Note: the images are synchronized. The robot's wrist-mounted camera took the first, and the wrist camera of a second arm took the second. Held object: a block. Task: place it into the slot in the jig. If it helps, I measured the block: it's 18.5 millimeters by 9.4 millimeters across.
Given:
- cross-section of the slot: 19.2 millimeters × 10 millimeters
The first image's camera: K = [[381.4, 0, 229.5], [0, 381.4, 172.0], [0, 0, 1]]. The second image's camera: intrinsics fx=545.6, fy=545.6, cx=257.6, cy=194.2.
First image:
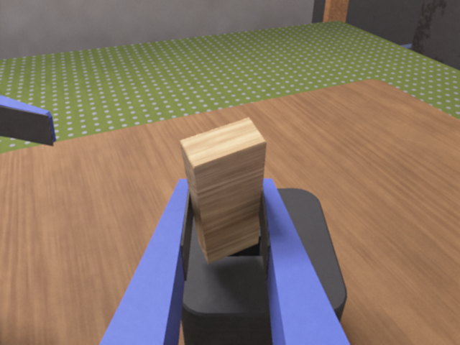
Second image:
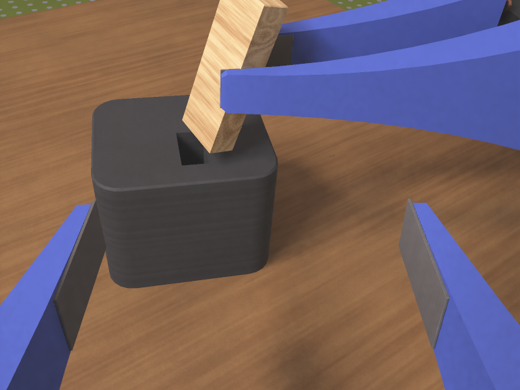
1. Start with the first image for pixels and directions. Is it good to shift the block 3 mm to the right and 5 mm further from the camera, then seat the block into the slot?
Not yet. Swing the block's rear end 17° further from the camera, pivoting on its tip. Roll it 24° clockwise, as seen from its rear end. Then make that move, and guide it straight in.

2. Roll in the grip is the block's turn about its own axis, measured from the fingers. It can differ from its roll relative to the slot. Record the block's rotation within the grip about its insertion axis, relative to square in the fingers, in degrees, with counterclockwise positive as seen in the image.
+24°

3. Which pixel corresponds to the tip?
(228, 242)

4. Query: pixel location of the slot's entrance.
(235, 245)

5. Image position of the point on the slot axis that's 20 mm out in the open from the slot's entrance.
(235, 204)

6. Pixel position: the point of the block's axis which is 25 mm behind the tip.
(226, 203)

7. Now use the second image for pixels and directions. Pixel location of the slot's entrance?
(193, 147)

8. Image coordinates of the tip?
(206, 135)

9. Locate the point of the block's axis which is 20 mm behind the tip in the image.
(224, 86)

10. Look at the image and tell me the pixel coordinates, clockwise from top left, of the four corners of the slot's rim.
(176, 133), (203, 131), (211, 163), (181, 165)

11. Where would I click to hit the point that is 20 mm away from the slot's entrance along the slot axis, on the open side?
(191, 98)

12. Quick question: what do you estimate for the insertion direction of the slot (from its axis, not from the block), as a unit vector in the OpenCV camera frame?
[-0.06, 0.75, 0.66]

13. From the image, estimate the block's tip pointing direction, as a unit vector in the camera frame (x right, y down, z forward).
[-0.34, 0.73, 0.59]

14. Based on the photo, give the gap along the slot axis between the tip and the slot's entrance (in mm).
6

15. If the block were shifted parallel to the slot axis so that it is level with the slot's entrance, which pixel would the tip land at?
(206, 151)

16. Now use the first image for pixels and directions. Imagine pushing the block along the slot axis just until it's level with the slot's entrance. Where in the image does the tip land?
(228, 255)

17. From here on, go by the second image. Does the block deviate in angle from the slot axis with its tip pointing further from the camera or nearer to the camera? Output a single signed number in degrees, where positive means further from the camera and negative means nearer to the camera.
-1

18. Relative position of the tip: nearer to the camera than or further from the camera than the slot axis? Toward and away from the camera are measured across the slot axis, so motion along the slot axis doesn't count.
Nearer
